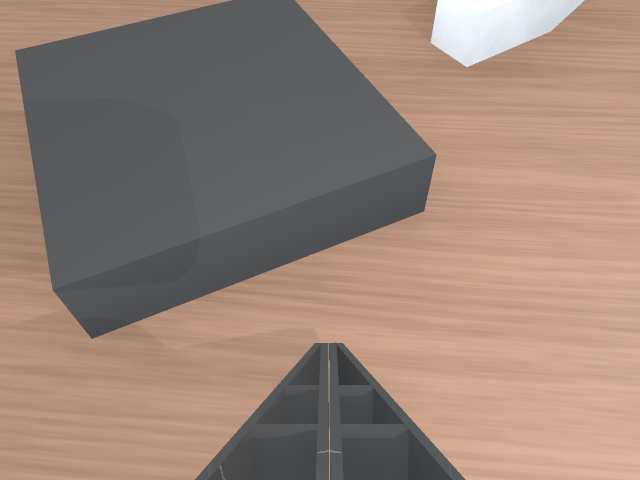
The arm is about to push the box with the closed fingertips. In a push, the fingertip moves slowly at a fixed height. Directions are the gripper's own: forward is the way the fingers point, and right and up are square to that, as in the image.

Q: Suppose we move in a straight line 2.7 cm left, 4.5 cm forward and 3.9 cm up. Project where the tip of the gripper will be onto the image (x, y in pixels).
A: (246, 199)

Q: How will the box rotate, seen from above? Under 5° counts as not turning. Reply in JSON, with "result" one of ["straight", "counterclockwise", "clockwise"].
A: {"result": "straight"}

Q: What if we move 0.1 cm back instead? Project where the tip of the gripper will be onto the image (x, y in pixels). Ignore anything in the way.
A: (328, 370)

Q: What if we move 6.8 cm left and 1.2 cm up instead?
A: (60, 324)
